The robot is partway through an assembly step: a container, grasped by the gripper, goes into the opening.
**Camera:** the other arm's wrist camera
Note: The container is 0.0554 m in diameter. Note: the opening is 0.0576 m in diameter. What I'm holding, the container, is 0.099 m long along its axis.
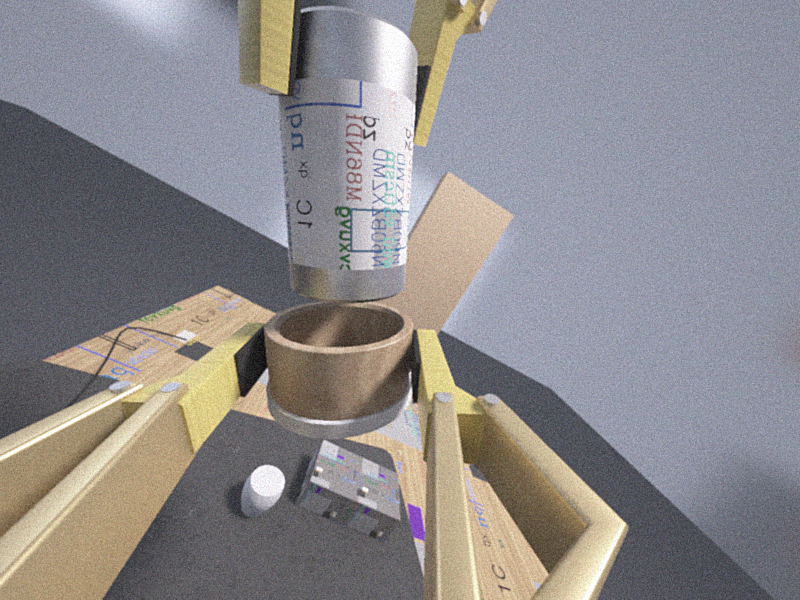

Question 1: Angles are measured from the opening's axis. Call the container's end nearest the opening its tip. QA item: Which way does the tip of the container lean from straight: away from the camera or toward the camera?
The tip leans 2° away from the camera.

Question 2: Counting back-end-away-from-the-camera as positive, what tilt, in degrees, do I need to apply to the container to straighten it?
2 degrees

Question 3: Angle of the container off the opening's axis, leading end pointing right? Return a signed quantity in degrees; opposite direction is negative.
0

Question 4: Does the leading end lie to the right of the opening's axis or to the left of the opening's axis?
Right

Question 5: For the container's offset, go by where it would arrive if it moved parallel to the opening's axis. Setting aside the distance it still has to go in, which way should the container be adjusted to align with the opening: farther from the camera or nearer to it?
Nearer

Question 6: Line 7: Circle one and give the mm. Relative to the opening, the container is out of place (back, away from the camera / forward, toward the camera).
Back, away from the camera, 8 mm

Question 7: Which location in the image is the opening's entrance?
(342,320)

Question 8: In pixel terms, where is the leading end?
(349,287)

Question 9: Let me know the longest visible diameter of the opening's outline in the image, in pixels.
121 px

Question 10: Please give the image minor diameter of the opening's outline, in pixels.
42 px

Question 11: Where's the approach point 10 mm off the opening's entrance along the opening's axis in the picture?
(341,300)

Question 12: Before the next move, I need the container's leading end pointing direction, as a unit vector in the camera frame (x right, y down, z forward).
[-0.05, 0.95, 0.31]

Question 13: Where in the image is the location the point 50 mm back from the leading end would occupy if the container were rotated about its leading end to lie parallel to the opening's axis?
(349,180)

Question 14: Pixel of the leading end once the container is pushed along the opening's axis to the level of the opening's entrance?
(349,314)
